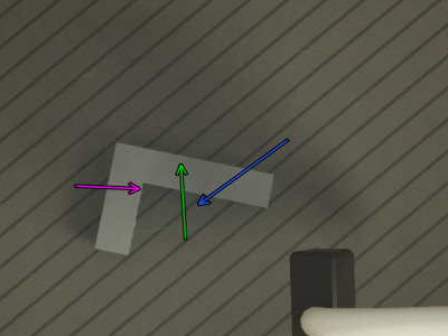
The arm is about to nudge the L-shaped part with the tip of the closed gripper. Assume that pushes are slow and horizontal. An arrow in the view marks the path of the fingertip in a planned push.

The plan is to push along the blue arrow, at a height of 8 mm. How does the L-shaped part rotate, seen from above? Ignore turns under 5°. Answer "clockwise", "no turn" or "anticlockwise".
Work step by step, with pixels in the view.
The push goes from [287, 140] to [199, 204].
In the view, it goes mostly left.
The center of mass is at [168, 188].
The push's line passes below the center of mass.
Pushing left, below the center of mass, turns it clockwise.
Answer: clockwise
